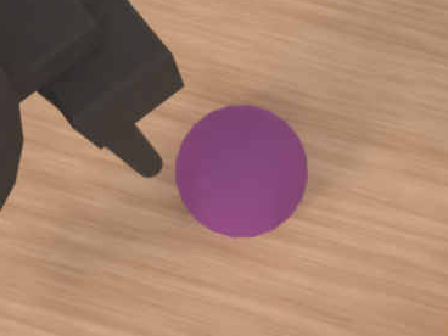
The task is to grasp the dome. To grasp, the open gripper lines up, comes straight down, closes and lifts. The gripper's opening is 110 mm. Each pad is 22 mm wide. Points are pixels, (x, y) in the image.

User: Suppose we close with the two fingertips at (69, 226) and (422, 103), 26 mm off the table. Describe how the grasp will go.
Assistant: The fingers miss it, and close on air.
